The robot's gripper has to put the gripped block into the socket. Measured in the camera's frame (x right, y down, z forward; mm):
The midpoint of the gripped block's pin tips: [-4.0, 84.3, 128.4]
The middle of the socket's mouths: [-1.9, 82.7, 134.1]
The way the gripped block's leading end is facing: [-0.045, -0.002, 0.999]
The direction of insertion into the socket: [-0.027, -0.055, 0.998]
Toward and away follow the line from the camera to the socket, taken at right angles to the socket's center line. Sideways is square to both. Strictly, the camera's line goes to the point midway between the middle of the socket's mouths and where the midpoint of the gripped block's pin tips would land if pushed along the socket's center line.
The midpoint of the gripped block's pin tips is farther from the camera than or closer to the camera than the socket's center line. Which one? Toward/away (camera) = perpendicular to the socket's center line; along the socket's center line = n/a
Farther

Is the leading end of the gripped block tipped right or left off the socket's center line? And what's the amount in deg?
1.1° left

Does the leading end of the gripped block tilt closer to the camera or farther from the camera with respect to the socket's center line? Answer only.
Farther

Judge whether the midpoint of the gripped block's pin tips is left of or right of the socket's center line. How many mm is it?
2.3 mm left
